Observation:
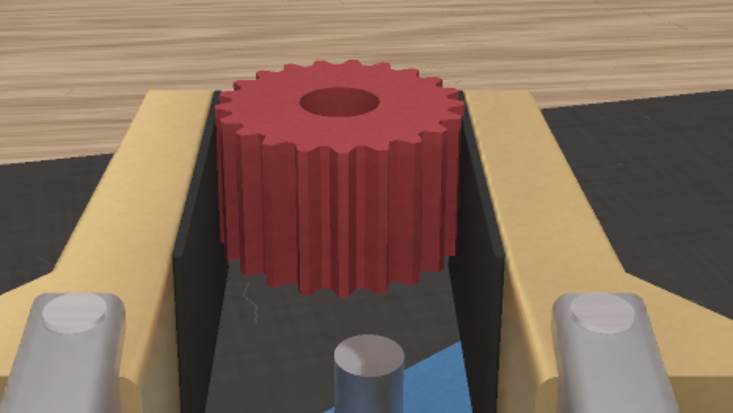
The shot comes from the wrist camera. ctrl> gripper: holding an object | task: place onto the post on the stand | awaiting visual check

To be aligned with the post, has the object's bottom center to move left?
No
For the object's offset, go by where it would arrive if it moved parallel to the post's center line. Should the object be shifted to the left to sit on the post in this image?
No
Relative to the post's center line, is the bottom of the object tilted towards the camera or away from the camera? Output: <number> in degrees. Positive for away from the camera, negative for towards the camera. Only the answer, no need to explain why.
-1
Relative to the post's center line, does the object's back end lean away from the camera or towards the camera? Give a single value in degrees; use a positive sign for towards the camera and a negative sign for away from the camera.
-1
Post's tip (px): (369, 355)
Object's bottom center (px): (340, 233)
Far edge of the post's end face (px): (368, 334)
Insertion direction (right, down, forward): [0.00, 0.94, 0.34]
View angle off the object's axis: 62°
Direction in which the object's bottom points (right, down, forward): [0.01, 0.95, 0.32]
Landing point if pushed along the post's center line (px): (340, 359)
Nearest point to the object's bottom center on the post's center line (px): (370, 230)
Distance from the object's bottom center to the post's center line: 3.5 mm
